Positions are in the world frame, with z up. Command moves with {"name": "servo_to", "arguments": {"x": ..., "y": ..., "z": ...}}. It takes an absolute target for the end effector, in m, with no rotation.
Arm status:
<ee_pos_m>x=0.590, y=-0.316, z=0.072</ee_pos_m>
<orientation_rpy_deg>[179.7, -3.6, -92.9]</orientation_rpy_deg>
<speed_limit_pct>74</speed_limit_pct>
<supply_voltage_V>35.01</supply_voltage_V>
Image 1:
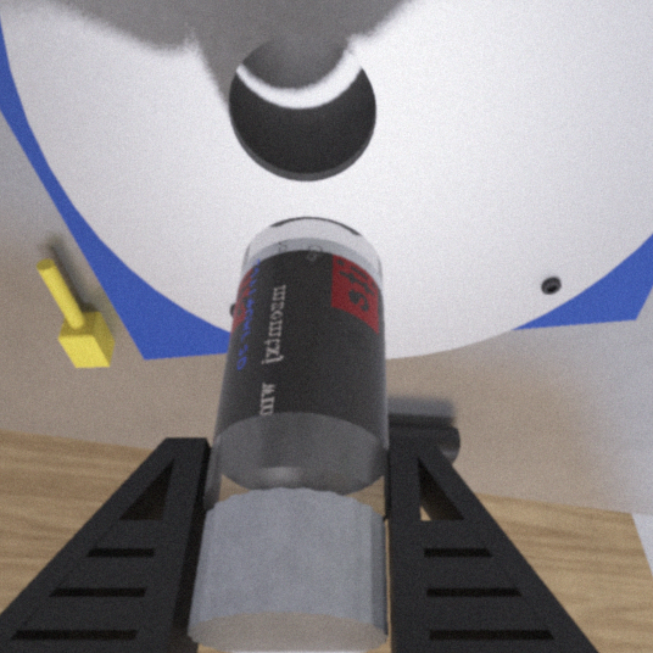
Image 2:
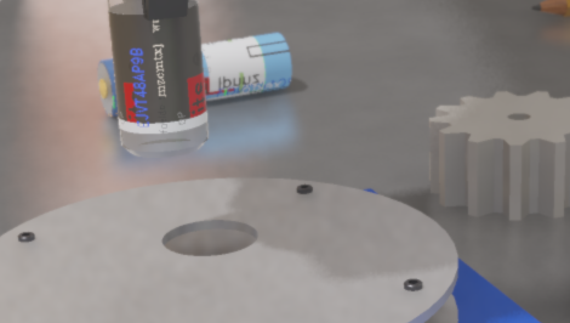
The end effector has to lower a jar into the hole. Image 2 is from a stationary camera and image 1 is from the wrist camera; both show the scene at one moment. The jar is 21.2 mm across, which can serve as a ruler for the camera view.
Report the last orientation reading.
[179.7, -3.6, -92.9]

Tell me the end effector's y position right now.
-0.316 m

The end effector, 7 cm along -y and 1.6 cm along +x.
{"name": "servo_to", "arguments": {"x": 0.606, "y": -0.386, "z": 0.072}}
